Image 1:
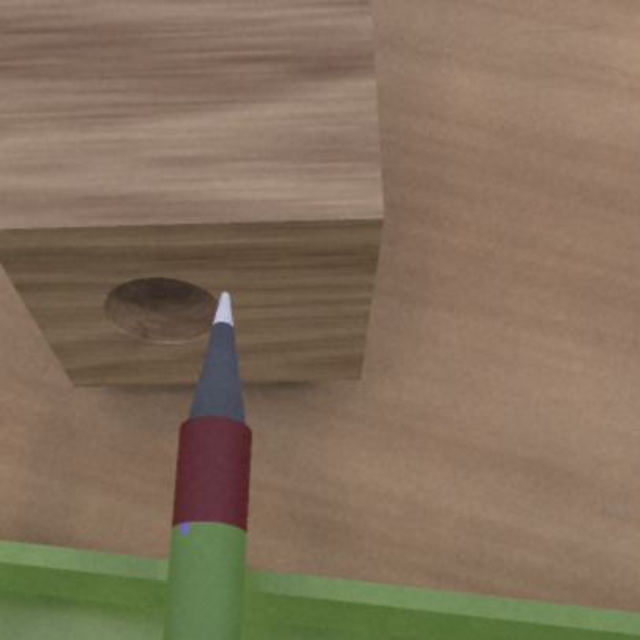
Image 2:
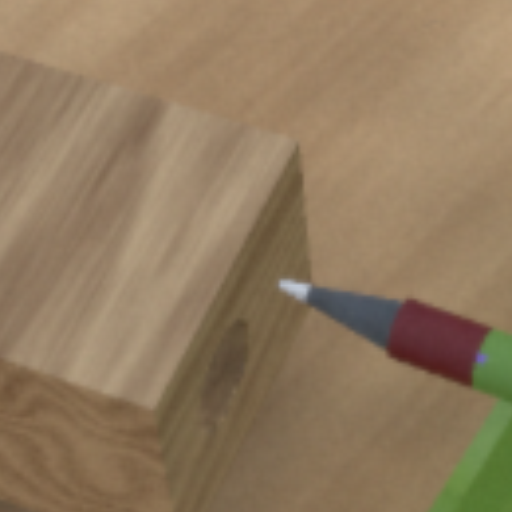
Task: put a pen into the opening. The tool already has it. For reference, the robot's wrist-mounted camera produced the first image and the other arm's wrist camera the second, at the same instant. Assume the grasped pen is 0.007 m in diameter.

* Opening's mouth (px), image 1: (163, 313)
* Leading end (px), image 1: (225, 294)
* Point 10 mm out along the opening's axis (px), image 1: (161, 392)
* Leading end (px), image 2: (279, 283)
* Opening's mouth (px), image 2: (224, 376)
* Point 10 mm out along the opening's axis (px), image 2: (304, 402)
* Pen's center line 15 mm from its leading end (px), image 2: (398, 327)
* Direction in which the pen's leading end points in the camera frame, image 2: [-0.91, -0.27, 0.31]
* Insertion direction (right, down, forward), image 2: [-0.93, -0.24, 0.27]
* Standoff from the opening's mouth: 4.1 mm
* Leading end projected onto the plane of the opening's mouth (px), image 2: (247, 273)
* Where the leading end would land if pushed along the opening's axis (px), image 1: (225, 259)
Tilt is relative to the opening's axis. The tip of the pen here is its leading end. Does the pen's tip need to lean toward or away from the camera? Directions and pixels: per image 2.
It needs to lean toward the camera.
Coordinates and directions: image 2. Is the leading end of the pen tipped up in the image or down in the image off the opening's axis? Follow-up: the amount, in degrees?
3° up
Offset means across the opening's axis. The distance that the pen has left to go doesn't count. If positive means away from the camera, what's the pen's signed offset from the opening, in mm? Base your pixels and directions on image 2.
-4.1 mm
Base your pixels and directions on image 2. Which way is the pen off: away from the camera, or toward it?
toward
